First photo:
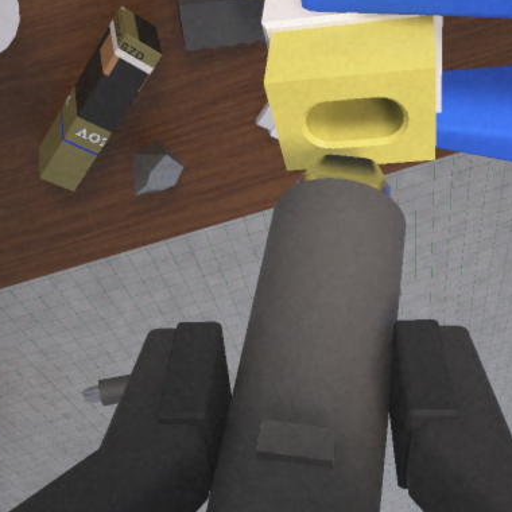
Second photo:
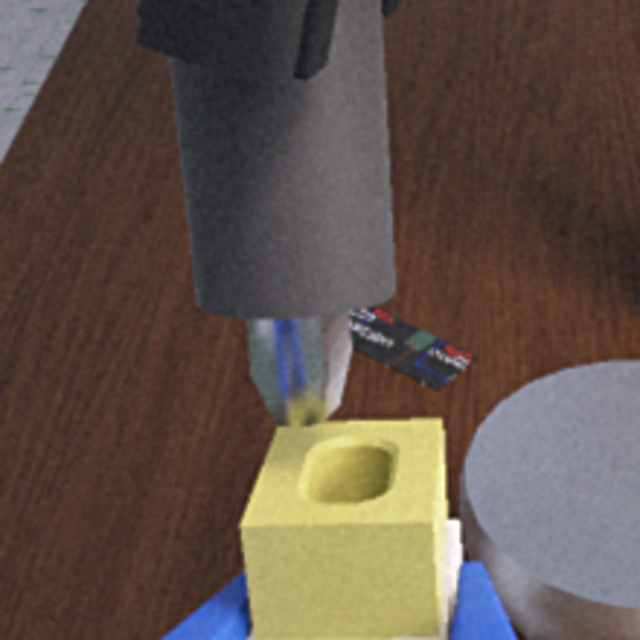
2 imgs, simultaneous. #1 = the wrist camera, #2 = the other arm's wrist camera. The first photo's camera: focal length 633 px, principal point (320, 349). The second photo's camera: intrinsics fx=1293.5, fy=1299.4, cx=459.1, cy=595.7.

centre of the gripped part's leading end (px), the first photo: (347, 167)
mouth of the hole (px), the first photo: (354, 123)
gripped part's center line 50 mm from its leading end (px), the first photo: (304, 441)
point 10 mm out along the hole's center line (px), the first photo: (352, 166)
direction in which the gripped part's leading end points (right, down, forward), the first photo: [0.14, -0.87, 0.48]
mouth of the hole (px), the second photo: (349, 468)
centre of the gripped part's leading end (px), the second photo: (307, 412)
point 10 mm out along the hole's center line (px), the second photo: (342, 378)
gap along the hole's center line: 5.8 mm
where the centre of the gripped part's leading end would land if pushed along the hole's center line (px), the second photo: (311, 463)
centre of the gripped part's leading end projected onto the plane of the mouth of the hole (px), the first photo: (348, 143)
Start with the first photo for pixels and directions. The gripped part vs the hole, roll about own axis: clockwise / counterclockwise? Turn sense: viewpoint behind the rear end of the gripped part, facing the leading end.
clockwise
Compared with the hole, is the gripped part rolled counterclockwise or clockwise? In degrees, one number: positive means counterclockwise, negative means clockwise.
-9
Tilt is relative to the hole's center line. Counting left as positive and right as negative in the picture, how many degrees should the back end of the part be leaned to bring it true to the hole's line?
-4°
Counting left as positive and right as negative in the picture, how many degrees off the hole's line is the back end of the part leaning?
4°
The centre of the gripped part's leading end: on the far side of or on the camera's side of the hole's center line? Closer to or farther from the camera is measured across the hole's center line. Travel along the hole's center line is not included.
far side
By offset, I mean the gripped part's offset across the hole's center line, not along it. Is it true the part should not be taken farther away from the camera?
Yes
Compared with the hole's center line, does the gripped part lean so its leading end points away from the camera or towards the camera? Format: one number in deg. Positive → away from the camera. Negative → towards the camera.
-1
